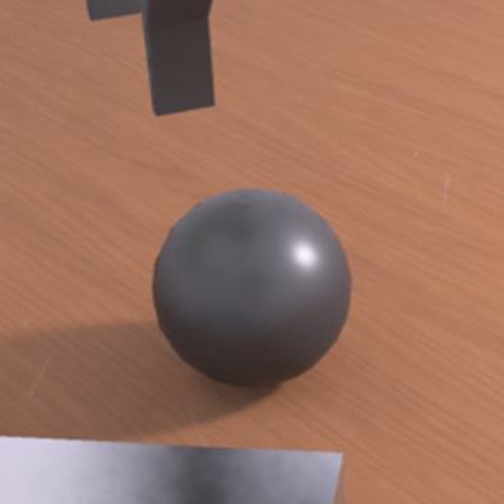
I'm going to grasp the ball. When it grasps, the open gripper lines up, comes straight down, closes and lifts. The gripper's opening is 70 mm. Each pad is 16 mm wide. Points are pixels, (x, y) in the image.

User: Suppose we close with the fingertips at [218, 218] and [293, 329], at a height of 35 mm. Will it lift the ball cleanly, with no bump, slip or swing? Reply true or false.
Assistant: true
